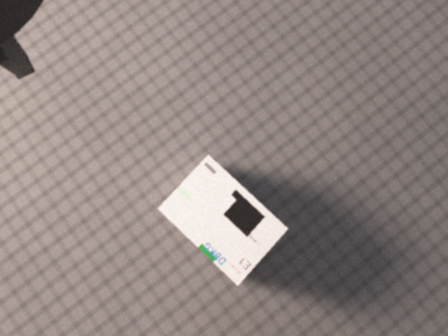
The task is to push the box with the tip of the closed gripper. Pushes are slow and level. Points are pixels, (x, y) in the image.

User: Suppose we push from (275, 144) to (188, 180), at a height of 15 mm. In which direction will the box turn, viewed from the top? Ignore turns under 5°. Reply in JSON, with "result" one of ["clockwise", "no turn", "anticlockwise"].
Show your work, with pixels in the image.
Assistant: In the image, it goes mostly left.
The center of mass is at (223, 219).
The push's line passes above the center of mass.
Pushing left, above the center of mass, turns it counterclockwise.
Answer: {"result": "anticlockwise"}
